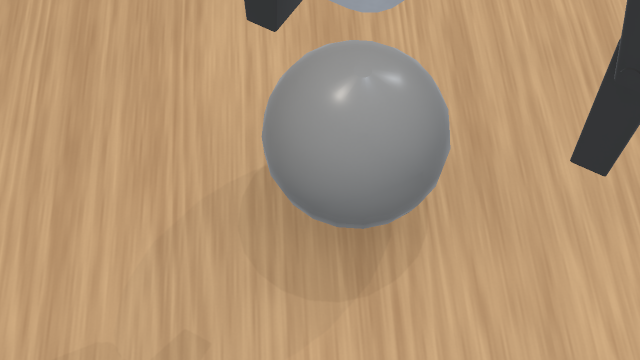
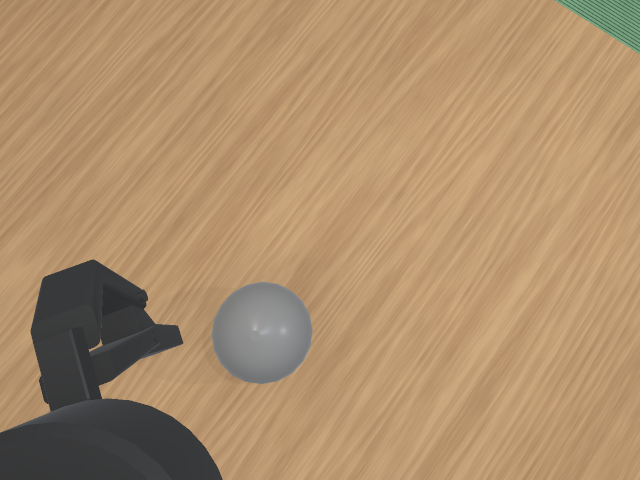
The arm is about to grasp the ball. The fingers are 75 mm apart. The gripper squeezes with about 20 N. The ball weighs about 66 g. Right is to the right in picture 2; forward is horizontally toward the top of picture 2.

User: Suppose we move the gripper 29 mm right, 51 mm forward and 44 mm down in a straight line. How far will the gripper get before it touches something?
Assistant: All the way
